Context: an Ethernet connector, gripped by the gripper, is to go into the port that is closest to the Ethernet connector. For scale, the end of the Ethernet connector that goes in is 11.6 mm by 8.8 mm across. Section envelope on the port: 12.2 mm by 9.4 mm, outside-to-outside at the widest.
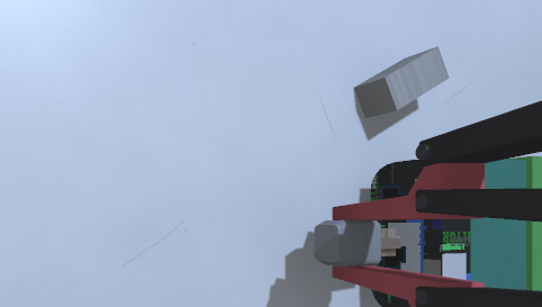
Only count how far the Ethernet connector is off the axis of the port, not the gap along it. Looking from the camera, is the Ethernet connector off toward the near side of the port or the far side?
Near side
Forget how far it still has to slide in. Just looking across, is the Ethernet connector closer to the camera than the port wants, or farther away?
closer
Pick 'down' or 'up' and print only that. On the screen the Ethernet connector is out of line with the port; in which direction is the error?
up
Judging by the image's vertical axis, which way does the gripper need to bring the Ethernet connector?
Down
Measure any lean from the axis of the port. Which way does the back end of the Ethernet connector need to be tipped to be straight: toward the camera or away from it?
The back end needs to be tipped away from the camera.
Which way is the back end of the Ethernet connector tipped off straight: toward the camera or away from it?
The back end is tipped toward the camera.
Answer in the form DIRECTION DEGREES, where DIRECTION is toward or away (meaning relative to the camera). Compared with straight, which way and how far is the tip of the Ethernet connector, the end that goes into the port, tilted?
away 6
